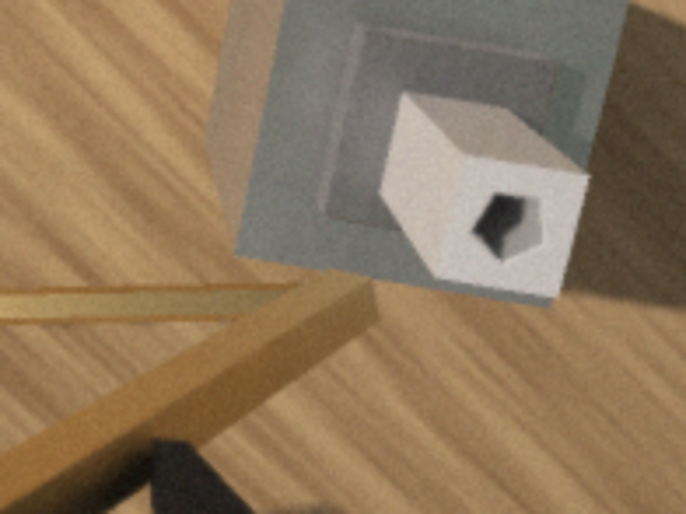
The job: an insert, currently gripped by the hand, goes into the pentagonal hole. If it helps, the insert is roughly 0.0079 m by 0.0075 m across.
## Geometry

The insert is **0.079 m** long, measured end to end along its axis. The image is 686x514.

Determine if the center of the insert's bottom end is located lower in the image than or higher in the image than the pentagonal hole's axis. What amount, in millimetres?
Lower, 4.1 mm
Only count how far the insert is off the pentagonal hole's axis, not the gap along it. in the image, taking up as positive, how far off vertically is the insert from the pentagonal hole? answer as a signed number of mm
-4.1 mm
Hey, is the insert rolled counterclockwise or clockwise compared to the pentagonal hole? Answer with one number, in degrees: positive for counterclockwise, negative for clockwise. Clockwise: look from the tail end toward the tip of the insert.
4
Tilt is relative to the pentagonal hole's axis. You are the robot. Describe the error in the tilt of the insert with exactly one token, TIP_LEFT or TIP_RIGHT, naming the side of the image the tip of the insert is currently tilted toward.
TIP_RIGHT
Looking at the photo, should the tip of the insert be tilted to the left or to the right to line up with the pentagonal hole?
To the left.
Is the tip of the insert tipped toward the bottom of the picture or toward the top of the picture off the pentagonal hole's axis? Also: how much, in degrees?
Down, 4°
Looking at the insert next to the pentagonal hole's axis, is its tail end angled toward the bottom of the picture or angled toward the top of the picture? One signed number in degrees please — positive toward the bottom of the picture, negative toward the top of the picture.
-4
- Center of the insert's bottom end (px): (347, 301)
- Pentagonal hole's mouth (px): (511, 227)
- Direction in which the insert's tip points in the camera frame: [0.51, -0.13, 0.85]
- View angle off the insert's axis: 23°
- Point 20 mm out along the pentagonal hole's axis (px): (557, 278)
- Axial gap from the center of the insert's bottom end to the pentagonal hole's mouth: 17.0 mm
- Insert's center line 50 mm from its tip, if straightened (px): (439, 503)
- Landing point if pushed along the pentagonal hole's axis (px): (326, 256)
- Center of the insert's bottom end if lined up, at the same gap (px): (550, 269)
